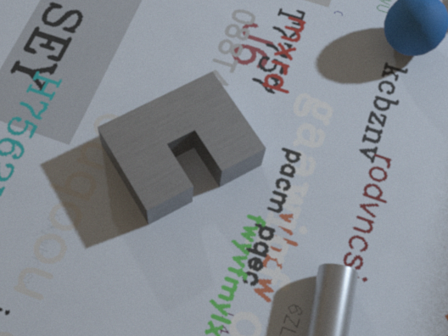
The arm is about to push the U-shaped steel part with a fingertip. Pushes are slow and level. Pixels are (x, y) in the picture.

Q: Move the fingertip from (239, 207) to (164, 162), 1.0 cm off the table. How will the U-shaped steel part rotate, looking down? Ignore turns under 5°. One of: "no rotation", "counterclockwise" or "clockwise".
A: clockwise

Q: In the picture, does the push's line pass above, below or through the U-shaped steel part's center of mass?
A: Below it

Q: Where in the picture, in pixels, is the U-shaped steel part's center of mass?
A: (179, 143)

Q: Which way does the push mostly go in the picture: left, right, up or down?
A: left
